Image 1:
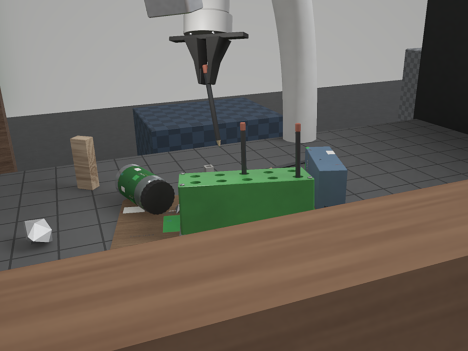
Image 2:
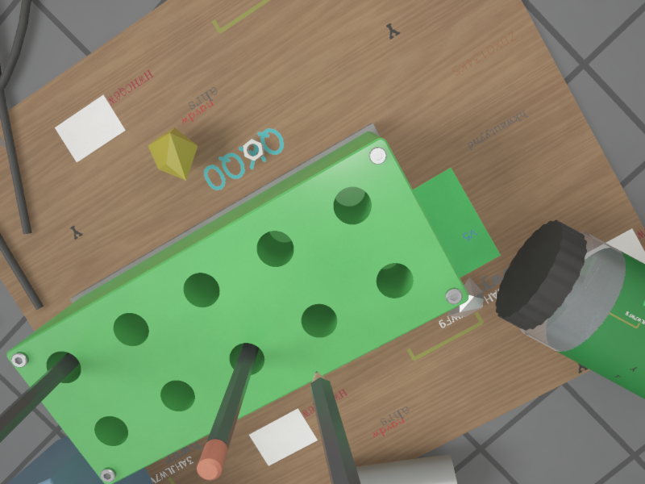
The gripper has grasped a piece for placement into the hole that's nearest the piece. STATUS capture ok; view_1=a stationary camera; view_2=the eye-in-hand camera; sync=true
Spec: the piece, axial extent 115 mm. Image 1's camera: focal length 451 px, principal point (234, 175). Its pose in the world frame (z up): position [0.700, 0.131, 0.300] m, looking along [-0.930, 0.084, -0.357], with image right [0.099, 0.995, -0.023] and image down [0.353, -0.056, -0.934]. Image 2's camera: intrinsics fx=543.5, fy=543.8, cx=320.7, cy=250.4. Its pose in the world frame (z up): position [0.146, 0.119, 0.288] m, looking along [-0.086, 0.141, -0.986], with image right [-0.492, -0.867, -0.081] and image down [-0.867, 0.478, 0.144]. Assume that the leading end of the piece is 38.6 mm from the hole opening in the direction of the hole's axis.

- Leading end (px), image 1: (219, 147)
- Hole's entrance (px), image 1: (219, 174)
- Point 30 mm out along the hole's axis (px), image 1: (218, 154)
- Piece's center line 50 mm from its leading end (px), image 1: (213, 112)
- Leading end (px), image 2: (316, 372)
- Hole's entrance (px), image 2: (319, 320)
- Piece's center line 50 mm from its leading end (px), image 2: (340, 463)
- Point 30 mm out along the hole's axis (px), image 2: (317, 352)
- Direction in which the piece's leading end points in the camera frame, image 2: [-0.13, -0.25, 0.96]
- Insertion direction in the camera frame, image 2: [0.02, -0.25, 0.97]
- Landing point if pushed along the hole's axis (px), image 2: (319, 328)
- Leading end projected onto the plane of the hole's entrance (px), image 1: (220, 174)
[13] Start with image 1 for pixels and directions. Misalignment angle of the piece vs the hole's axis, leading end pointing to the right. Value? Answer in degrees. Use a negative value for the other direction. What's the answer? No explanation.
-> 8
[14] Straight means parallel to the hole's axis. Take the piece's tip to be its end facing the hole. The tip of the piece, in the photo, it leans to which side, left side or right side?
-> right
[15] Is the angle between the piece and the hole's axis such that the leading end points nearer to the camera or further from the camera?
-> Nearer
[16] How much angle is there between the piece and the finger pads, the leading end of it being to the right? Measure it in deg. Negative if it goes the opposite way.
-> 9
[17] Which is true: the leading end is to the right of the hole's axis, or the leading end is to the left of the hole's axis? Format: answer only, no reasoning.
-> Right
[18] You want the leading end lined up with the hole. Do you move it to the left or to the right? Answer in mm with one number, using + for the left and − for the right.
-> 1.5
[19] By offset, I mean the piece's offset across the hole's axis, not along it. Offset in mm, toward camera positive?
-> -2.8 mm
